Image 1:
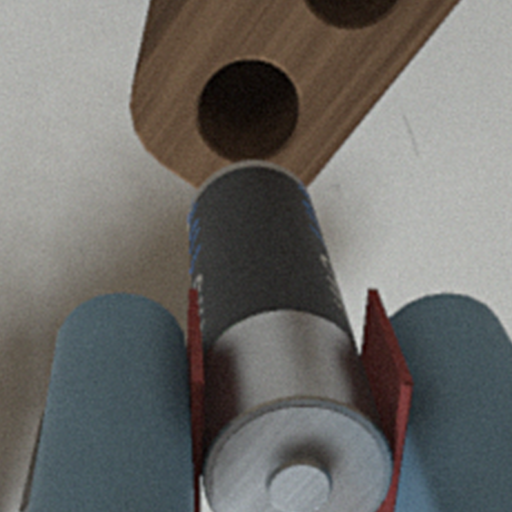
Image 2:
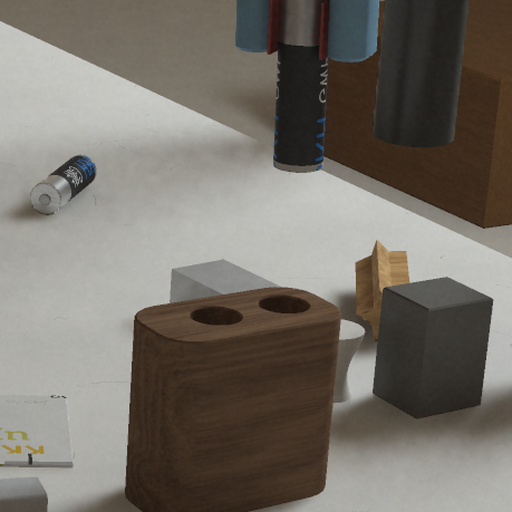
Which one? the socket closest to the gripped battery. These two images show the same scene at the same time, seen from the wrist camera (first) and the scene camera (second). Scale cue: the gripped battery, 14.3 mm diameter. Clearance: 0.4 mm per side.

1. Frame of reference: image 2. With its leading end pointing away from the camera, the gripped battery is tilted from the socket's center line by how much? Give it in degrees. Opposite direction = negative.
-1
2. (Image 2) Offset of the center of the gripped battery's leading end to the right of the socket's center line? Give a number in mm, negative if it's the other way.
0.9
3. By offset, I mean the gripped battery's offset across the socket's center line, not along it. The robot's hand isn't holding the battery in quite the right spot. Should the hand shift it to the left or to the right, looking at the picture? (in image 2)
It should shift it to the left.
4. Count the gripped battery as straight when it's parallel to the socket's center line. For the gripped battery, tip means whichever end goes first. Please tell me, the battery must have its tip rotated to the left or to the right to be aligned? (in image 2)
To the left.
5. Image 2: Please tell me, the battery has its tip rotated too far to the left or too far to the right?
Too far to the right.
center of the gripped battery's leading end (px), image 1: [250, 220]
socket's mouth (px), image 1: [248, 111]
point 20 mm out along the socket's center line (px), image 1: [253, 157]
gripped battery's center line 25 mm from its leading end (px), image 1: [269, 322]
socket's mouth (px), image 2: [283, 304]
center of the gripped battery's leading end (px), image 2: [298, 166]
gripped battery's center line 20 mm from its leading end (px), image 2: [301, 98]
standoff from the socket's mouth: 42.2 mm
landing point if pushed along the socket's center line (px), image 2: [286, 305]
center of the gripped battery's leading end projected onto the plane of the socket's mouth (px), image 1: [241, 108]
